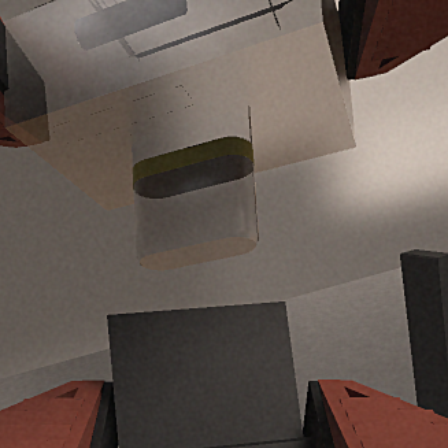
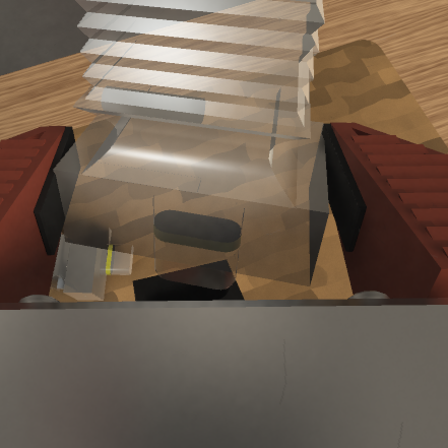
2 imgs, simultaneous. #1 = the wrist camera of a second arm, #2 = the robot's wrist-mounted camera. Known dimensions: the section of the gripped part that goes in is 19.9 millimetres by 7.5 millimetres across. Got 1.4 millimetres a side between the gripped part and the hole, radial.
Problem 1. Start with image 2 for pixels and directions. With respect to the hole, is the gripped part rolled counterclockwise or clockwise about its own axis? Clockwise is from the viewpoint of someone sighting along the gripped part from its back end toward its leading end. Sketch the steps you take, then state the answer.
Across its leading end, its midline runs from [157, 266] to [232, 280]
Matched to the hole, that would run from [156, 280] to [231, 266]
So it's rolled about 27° clockwise
So: clockwise
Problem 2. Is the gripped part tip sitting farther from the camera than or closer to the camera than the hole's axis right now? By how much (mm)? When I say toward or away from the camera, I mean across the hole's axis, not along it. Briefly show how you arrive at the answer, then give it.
Image 2: leading end at [194, 273], hole at [187, 290]
Image 1: leading end at [196, 254], hole at [193, 321]
Let g be the gap along the axis, d the offset away from image 2's camera, and s the offset to the right in image 2
s ≈ 2.0 mm
In image 2 it looks 3.8 mm out along the axis: 0.62 g + 0.78 d - 0.01 s = 3.8
In image 1 it looks 10.1 mm out along the axis: 0.96 g - 0.27 d + 0.03 s = 10.1
Solving: g = 9.7 mm, d = -2.8 mm
So: closer, 2.8 mm
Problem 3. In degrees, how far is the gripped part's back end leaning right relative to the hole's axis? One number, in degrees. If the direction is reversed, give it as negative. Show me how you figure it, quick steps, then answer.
Leading end at [194, 273]
50 mm back along its center line: [204, 84]
If it were straight, that would be at [190, 86]
The difference has a component of 14.3 px right
At about 5.53 px/mm, that's 14.3 / 5.53 = 2.6 mm
Its back end leans asin(2.6 / 50) = 3° that way, so its leading end points left
So: 3
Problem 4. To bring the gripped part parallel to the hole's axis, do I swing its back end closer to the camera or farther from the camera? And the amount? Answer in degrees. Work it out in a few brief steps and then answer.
Leading end at [194, 273]
50 mm back along its center line: [204, 84]
If it were straight, that would be at [190, 86]
The difference has a component of 1.9 px farther from the camera
At about 2.49 px/mm, that's 1.9 / 2.49 = 0.8 mm
Its back end leans asin(0.8 / 50) = 1° that way, so its leading end points closer to the camera
So: closer, 1 degree
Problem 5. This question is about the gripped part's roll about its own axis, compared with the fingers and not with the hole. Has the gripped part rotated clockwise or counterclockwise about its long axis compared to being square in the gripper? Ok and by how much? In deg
clockwise, 12 degrees
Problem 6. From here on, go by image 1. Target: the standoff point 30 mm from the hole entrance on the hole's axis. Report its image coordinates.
[173, 145]
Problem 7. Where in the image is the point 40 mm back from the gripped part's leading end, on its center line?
[183, 22]
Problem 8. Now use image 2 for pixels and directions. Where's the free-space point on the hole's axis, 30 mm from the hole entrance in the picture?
[183, 202]
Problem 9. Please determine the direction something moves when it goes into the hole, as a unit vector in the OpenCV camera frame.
[0.02, 0.83, 0.56]
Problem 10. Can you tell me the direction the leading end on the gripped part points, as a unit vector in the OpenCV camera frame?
[-0.03, 0.84, 0.55]
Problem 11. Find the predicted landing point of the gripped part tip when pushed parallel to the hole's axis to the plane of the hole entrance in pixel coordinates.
[195, 298]
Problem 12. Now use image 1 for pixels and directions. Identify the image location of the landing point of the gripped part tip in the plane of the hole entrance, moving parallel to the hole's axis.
[203, 314]
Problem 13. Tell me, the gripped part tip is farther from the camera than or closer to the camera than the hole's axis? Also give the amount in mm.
closer, 3.0 mm
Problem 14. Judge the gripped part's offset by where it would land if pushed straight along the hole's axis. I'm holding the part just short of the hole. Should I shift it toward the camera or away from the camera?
I should shift it away from the camera.
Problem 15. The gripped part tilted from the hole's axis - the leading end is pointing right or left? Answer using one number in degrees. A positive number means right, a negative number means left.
-3
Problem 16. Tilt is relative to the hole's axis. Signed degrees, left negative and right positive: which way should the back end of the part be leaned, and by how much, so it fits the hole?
-3°
